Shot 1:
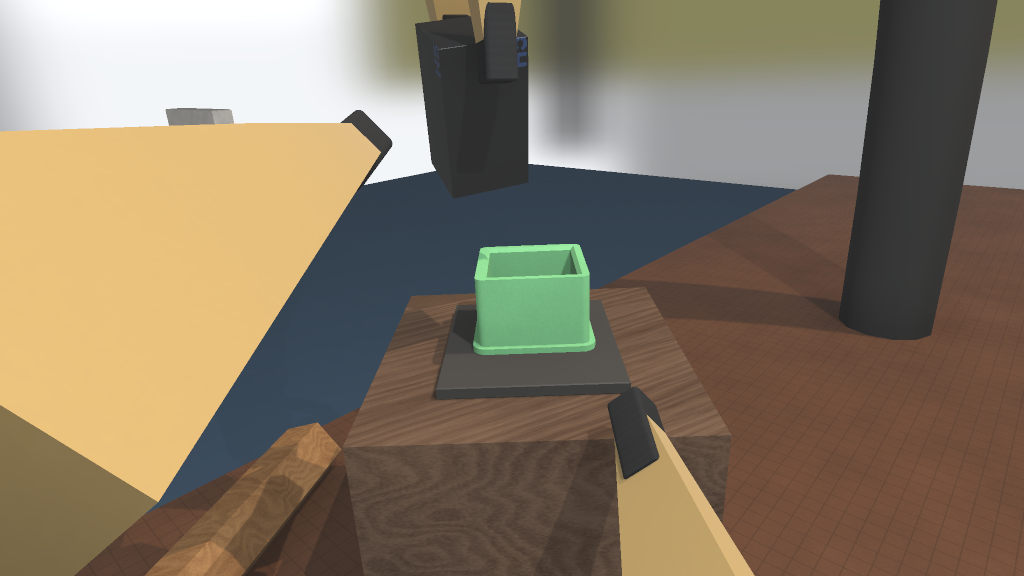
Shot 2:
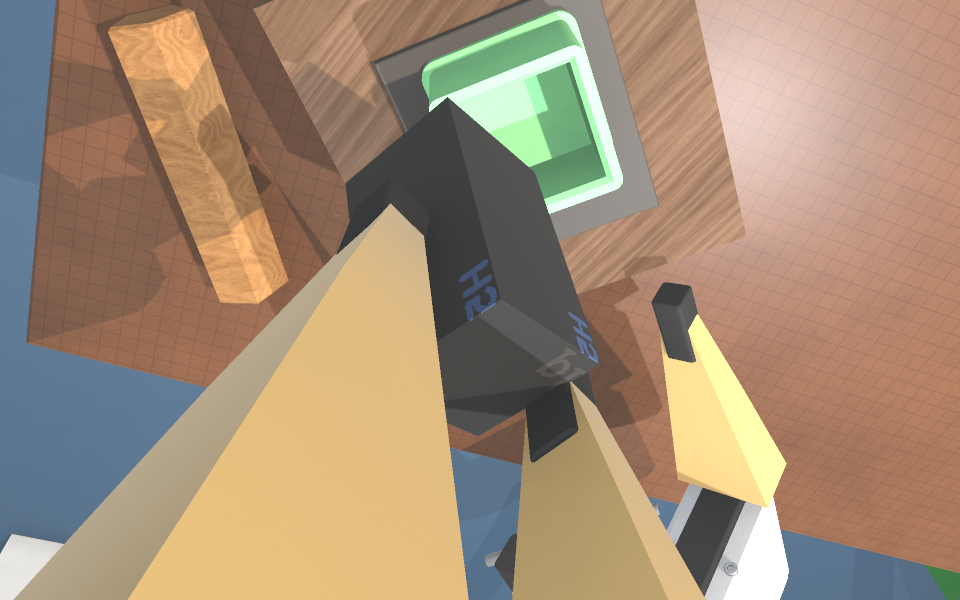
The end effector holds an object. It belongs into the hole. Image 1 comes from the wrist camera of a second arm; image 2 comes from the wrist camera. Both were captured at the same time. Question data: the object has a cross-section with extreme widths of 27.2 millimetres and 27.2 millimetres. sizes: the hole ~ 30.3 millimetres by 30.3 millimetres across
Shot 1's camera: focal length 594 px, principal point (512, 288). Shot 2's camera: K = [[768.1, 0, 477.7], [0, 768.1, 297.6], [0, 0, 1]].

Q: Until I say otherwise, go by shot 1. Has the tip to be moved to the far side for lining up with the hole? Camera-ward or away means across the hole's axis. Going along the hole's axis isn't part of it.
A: No

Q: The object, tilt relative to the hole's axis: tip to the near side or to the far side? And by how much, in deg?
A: 19 degrees to the far side

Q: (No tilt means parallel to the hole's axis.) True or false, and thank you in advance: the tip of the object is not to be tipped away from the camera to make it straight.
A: True

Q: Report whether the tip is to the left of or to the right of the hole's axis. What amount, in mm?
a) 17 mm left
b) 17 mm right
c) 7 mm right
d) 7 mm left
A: a

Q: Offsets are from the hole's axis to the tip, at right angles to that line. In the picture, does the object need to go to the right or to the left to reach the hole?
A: It needs to go to the right.

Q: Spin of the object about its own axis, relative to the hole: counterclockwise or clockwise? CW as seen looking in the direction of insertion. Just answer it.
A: Counterclockwise

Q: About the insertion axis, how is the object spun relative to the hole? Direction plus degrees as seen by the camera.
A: CCW 21°
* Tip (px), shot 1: (478, 172)
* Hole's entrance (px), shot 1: (530, 260)
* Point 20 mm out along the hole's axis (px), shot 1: (528, 204)
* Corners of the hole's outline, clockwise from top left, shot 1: (489, 249), (570, 246), (577, 272), (485, 276)
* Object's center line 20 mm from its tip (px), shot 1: (475, 119)
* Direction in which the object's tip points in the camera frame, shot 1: [0.02, 0.77, 0.64]
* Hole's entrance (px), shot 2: (529, 146)
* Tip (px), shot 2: (442, 177)
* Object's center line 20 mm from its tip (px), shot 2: (458, 248)
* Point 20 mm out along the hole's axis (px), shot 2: (538, 181)
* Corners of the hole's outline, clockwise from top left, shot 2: (446, 112), (570, 63), (607, 178), (491, 220)
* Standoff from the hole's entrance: 29 mm
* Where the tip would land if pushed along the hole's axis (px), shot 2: (441, 125)
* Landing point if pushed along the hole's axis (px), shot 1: (483, 251)
